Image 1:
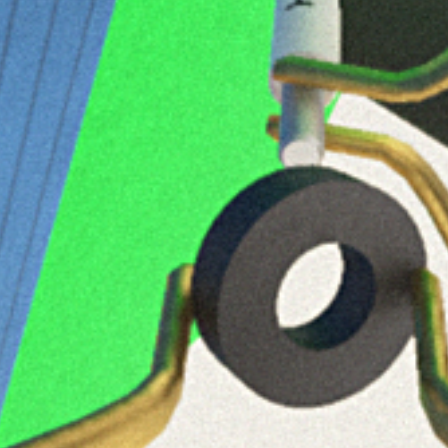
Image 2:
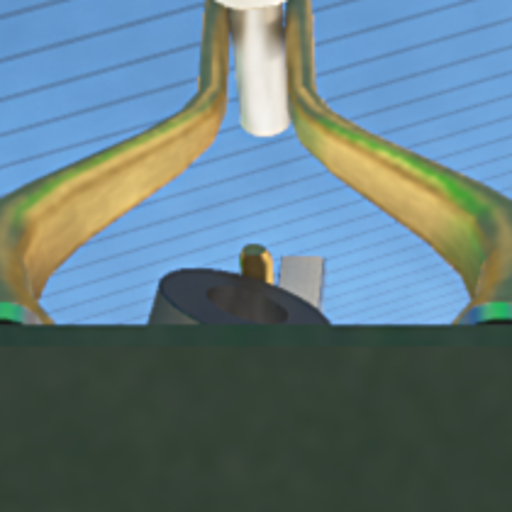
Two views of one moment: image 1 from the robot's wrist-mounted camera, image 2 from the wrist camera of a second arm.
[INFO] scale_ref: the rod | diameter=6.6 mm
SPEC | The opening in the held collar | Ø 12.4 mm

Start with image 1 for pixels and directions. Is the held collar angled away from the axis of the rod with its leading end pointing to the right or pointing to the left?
left

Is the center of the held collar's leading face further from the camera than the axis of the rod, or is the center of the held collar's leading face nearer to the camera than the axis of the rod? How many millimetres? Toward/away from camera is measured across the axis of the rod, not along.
nearer, 5.1 mm

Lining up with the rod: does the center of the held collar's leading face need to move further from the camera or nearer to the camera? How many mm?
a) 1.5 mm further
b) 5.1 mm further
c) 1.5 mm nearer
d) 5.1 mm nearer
b

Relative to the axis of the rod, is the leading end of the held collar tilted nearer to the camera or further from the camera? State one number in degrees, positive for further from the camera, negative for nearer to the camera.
20

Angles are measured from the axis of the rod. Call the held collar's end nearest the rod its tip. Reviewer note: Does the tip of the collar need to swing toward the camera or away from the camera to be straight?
The tip needs to swing 20° toward the camera.

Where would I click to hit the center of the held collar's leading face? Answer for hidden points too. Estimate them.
[294, 275]

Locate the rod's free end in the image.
[300, 156]

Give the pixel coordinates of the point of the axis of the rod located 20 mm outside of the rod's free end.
[297, 243]

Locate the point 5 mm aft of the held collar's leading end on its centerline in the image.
[315, 289]

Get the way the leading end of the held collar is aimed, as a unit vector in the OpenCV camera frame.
[-0.47, -0.29, 0.83]

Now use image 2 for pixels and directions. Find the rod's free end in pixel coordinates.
[266, 124]

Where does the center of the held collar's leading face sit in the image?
[247, 304]

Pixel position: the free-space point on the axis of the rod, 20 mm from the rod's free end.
[276, 239]

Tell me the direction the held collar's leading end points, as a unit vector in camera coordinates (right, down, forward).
[0.28, -0.96, -0.03]

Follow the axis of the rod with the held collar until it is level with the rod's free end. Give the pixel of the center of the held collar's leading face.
[227, 123]

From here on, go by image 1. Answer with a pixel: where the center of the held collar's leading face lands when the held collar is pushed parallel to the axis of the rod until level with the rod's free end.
[300, 125]

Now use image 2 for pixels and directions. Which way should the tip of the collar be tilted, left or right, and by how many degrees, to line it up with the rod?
Left, 22 degrees
